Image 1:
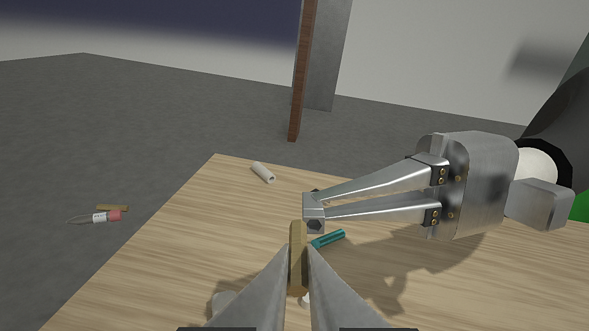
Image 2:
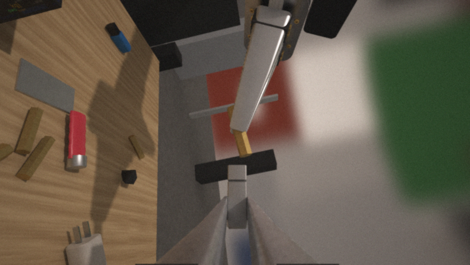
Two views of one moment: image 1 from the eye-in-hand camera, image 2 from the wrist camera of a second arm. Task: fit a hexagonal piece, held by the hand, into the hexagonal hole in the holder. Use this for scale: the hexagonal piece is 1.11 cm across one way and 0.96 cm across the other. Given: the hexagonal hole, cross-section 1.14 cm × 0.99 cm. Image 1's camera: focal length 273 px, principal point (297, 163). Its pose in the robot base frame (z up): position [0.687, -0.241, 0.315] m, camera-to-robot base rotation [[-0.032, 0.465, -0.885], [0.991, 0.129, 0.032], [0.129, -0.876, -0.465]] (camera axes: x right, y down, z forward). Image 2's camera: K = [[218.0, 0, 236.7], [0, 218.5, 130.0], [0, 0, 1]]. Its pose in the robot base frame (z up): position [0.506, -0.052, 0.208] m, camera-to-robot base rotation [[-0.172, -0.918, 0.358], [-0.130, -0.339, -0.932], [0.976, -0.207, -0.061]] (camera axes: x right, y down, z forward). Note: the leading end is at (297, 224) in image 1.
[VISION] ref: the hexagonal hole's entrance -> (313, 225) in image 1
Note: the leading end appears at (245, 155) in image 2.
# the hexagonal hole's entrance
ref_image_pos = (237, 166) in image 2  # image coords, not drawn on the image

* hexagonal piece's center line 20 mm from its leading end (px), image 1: (297, 250)
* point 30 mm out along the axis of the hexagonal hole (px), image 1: (316, 252)
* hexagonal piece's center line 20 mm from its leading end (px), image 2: (239, 133)
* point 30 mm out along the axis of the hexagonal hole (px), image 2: (237, 130)
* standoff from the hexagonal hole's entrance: 11.5 mm
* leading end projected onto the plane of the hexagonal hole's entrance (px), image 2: (246, 169)
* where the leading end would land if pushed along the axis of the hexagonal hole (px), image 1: (298, 216)

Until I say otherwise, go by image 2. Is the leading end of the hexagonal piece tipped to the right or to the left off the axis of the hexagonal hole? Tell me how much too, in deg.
15° right

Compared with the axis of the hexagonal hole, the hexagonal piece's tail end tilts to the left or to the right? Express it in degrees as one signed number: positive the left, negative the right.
15

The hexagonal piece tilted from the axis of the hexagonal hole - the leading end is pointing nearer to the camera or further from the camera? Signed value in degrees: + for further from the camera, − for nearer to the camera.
1

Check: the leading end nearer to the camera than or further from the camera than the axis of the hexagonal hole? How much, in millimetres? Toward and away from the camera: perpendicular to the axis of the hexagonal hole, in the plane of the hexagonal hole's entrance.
10.9 mm further

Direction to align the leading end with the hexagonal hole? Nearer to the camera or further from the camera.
nearer

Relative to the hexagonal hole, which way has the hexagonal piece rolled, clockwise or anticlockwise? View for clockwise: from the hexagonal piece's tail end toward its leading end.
anticlockwise

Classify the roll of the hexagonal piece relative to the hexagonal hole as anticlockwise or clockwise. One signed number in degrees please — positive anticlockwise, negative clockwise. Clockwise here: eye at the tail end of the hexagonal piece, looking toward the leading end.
11

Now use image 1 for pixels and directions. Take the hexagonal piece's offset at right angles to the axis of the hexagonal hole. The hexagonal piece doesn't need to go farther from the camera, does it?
Yes, it does.

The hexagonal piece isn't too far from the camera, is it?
No, it isn't.
